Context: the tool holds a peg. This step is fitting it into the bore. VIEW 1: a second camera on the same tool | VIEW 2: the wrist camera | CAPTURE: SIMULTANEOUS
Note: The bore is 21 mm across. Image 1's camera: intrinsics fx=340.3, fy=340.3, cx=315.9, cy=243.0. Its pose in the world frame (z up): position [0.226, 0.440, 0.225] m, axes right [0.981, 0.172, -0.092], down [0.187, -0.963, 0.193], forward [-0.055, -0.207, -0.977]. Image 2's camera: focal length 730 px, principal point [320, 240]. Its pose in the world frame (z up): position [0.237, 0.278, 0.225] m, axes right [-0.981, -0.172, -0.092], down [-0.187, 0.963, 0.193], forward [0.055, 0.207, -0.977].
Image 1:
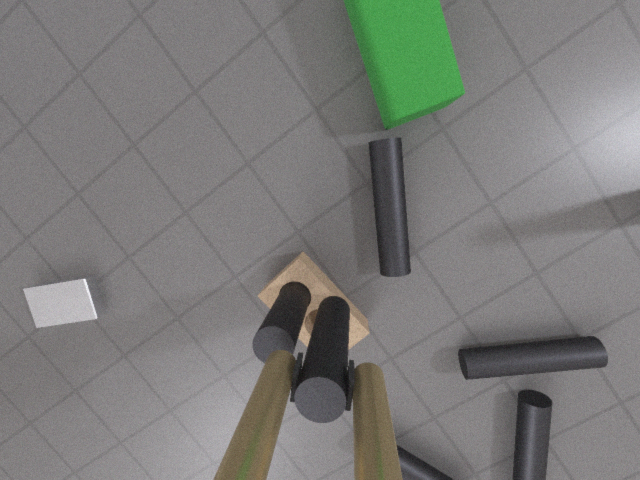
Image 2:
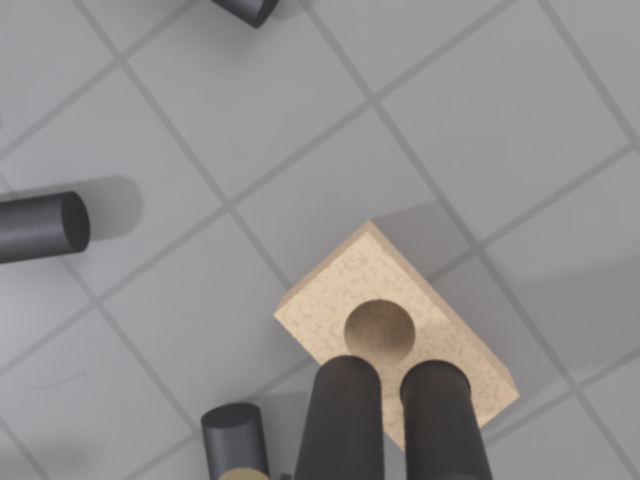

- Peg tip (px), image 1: [334, 310]
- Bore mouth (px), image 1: [320, 324]
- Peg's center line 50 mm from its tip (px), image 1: [327, 354]
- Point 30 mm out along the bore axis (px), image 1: [316, 347]
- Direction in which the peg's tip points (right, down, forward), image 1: [0.11, -0.21, 0.97]
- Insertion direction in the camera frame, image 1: [0.09, -0.19, 0.98]
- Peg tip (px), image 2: [347, 387]
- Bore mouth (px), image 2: [379, 333]
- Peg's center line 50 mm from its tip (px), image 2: [339, 473]
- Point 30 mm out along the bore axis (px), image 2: [378, 371]
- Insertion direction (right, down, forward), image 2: [0.09, -0.19, 0.98]
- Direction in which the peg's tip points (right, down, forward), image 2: [0.07, -0.18, 0.98]
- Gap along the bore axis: 9.1 mm
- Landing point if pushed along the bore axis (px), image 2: [349, 375]
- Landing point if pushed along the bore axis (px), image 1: [334, 305]
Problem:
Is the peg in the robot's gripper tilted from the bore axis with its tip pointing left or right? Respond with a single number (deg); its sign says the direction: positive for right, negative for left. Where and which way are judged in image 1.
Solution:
1.1
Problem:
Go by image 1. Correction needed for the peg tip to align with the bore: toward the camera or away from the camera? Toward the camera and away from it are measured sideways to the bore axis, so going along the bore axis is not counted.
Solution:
Away
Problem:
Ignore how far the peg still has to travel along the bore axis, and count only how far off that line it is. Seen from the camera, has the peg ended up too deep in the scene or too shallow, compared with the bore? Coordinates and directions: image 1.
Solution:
Too shallow
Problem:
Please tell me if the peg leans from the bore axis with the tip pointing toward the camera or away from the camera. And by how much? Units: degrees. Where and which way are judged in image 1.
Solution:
Toward, 1.2°
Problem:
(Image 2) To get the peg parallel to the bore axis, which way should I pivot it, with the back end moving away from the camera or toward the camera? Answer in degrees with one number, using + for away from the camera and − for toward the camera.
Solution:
1.1
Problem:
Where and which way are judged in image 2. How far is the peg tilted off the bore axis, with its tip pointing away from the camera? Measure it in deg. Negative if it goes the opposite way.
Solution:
1.1
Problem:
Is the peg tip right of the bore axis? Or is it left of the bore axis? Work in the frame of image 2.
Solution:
Left
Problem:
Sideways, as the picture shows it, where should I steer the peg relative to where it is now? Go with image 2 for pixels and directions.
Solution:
Further right
